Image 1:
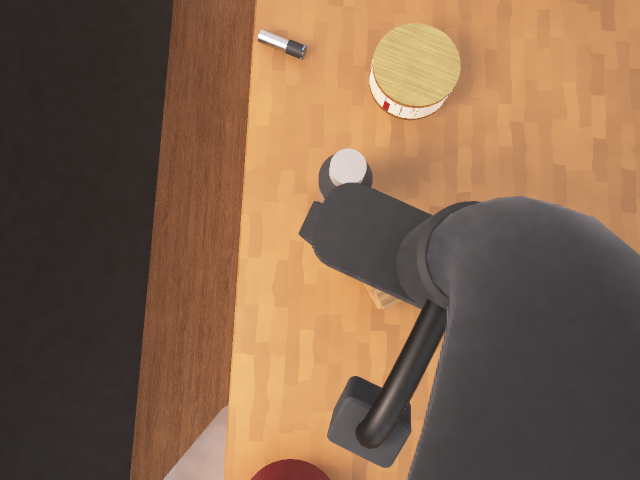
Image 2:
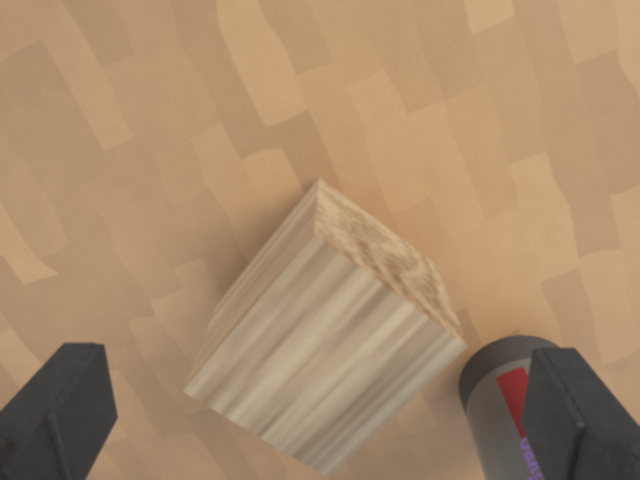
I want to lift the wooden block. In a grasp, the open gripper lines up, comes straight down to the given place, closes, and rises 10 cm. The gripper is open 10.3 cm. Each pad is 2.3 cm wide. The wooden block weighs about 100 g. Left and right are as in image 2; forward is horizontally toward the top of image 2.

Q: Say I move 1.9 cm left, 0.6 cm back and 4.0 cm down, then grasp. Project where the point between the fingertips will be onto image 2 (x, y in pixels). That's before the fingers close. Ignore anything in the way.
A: (261, 319)

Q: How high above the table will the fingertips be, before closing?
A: 2.9 cm

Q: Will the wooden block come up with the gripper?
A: No.
